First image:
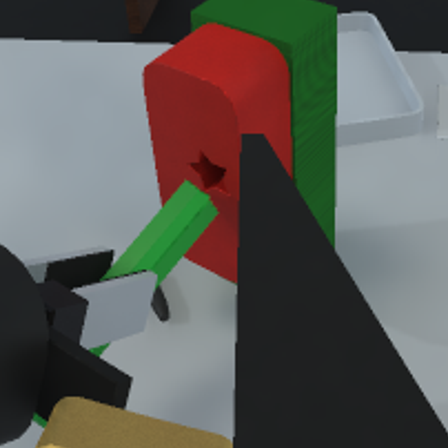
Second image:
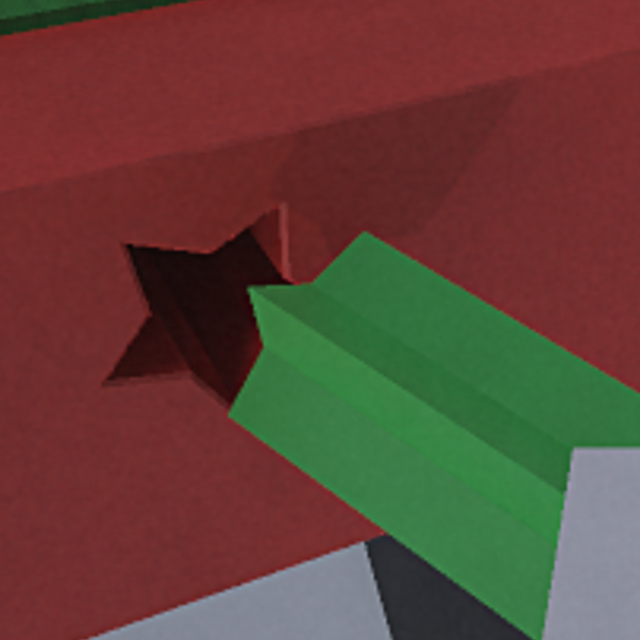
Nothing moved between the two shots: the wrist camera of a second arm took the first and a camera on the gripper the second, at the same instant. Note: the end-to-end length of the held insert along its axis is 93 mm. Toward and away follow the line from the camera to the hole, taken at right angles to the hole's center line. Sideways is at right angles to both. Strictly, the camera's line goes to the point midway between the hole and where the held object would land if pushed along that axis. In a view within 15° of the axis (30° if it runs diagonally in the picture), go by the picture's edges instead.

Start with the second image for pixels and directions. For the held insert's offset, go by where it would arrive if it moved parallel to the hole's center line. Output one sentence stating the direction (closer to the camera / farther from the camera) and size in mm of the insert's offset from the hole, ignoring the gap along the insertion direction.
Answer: The insert is 1.6 mm farther from the camera.

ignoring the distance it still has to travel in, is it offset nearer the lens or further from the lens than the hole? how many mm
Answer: further from the lens, 1.6 mm

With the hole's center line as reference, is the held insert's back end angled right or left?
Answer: right

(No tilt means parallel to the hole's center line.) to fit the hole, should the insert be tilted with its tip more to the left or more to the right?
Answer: right

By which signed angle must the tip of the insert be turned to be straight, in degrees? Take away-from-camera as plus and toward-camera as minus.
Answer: +10°
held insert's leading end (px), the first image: x=200, y=194
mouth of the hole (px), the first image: x=209, y=174
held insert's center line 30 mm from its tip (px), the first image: x=144, y=261
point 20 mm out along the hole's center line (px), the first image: x=171, y=207
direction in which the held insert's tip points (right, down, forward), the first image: [0.60, -0.68, 0.42]
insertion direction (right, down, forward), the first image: [0.59, -0.46, 0.67]
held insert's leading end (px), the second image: x=311, y=332
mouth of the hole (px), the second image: x=223, y=315
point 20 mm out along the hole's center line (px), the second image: x=308, y=452
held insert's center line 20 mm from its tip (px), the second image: x=494, y=453
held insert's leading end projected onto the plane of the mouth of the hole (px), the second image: x=287, y=298
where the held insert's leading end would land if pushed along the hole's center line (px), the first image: x=210, y=185
